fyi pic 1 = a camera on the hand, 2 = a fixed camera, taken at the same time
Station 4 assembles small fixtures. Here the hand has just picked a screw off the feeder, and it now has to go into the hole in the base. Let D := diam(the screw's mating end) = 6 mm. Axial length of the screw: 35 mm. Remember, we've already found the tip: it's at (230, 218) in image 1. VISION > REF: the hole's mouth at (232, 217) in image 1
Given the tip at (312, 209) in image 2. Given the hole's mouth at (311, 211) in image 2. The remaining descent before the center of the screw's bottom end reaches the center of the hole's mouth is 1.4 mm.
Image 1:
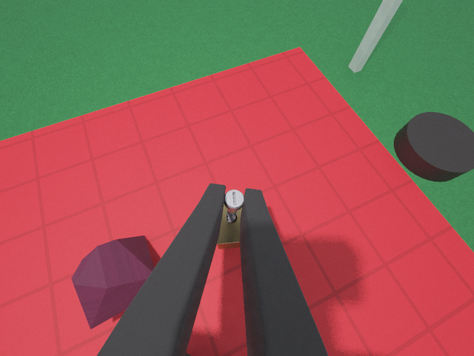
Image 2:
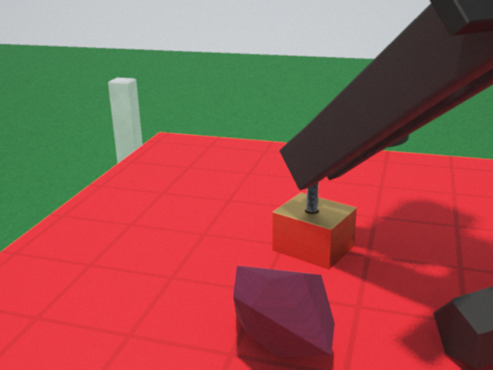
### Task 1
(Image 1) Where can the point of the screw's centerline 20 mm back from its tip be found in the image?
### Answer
(232, 207)
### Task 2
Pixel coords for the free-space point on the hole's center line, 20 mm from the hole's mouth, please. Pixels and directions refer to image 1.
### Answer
(232, 208)
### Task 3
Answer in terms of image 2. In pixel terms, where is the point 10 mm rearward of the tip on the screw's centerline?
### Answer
(312, 190)
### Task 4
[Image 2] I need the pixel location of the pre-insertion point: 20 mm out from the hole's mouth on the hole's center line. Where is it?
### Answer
(313, 173)
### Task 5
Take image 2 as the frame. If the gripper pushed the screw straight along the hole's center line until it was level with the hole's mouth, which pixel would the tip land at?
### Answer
(312, 212)
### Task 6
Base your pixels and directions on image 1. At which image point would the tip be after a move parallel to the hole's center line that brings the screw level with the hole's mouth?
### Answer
(230, 218)
